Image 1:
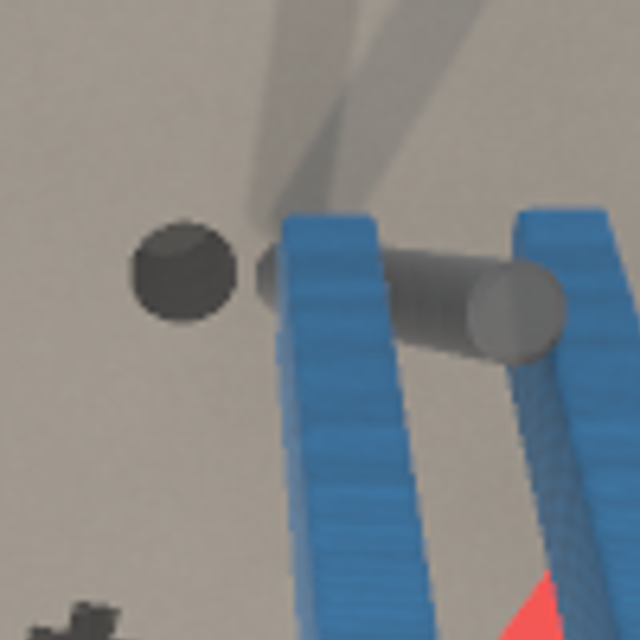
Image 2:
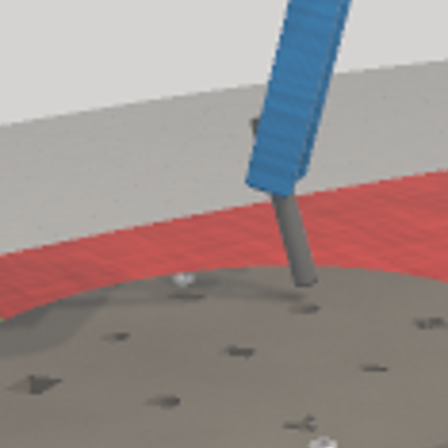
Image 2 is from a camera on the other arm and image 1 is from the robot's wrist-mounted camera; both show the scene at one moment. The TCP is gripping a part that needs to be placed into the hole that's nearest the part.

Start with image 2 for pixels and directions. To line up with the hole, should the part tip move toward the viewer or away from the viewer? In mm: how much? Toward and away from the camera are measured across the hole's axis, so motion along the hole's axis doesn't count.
Toward, 7 mm
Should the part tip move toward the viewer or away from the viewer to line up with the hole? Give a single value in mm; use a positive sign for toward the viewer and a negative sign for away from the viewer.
7
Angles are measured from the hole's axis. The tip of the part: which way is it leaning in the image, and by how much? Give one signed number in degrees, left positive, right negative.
-13°
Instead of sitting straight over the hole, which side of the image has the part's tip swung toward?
Right
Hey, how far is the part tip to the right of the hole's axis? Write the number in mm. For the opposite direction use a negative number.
1
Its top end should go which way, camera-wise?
Toward the camera.
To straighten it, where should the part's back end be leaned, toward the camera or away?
It should be leaned toward the camera.
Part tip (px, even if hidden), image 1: (292,277)
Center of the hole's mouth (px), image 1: (183,272)
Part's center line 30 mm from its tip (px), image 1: (457,304)
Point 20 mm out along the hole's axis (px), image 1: (213,382)
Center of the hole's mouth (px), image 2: (303,308)
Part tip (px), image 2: (307,285)
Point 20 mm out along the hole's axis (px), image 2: (299,219)
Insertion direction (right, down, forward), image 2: [0.03, 0.88, 0.46]
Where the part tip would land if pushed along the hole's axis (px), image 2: (307,299)
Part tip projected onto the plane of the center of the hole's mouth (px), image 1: (285,262)
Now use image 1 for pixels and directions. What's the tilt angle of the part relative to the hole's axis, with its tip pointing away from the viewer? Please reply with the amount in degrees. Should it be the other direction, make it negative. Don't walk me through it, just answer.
12
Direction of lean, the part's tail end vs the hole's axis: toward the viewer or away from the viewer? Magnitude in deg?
Toward, 12°
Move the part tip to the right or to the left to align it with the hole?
Left
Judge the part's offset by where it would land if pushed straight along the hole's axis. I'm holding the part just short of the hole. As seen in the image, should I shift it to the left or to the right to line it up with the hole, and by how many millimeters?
To the left, 7 mm
